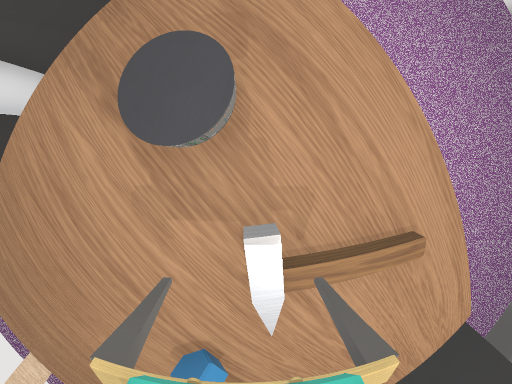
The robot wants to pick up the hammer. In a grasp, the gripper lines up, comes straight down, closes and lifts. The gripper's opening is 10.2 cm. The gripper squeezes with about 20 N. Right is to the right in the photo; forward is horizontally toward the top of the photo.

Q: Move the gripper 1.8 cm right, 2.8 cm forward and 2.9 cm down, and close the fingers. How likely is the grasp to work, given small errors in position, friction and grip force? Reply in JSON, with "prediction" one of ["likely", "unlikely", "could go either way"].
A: {"prediction": "could go either way"}

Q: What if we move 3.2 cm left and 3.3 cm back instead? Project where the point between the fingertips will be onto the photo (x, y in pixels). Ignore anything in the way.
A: [202, 316]

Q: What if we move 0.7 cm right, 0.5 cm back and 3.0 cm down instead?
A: [251, 267]
